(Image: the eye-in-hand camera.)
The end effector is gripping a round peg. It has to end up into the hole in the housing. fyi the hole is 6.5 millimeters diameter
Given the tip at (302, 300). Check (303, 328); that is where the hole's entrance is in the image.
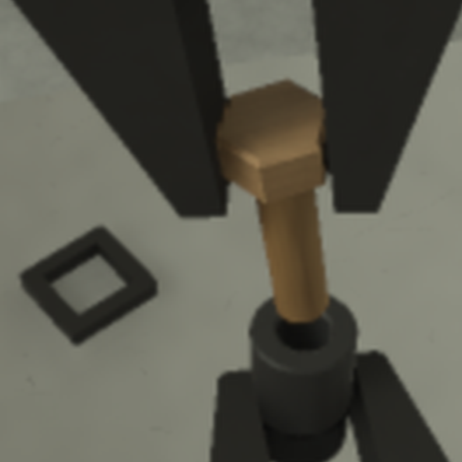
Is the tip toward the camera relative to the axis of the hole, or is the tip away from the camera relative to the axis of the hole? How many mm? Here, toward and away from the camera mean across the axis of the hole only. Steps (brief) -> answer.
Tip at (302, 300), hole at (303, 328)
Gap along the axis ≈ 9.3 mm
Pushed straight in, it lands at (299, 349)
Its miss has a component of 21.3 px toward the camera
Scale that way ≈ 6.55 px/mm
Offset = 21.3 / 6.55 = 3.3 mm
Answer: Toward, 3.3 mm
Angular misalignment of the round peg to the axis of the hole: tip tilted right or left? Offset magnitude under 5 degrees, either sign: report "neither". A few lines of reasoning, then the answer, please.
Tip at (302, 300)
30 mm back along its center line: (274, 123)
If it were straight, that would be at (313, 101)
The difference has a component of 37.7 px left
At about 10.88 px/mm, that's 37.7 / 10.88 = 3.5 mm
Its back end leans asin(3.5 / 30) = 7° that way, so its tip points right
Answer: Right
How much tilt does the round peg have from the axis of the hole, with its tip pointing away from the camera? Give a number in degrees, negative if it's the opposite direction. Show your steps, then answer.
If it were straight, the round peg would be seen about 39° from end-on
It's seen about 34° from end-on
Its back end leans 39 - 34 = 5° toward the camera, so its tip points away from the camera
Answer: 5
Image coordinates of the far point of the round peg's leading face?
(303, 278)
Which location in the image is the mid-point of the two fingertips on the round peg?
(283, 178)
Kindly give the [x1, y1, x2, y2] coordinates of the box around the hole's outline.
[277, 307, 330, 349]
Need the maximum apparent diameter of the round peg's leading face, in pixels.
53 px
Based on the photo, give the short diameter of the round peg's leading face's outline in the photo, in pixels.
43 px
